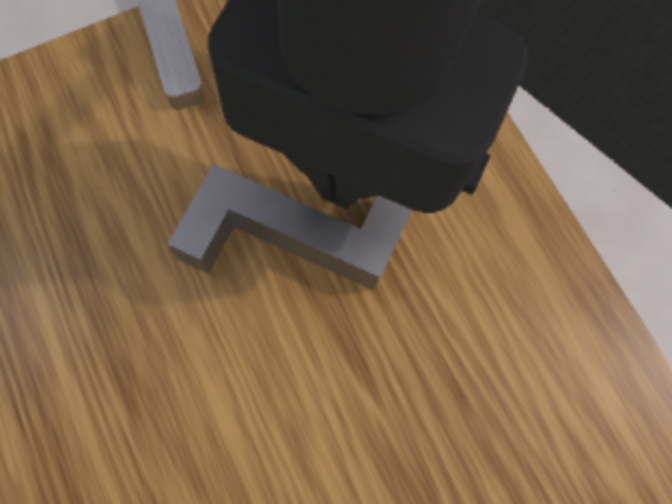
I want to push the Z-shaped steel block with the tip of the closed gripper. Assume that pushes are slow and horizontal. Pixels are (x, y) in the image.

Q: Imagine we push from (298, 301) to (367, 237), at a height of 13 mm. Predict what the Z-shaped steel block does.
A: It slides, and turns counterclockwise by about 25° (seen from above).
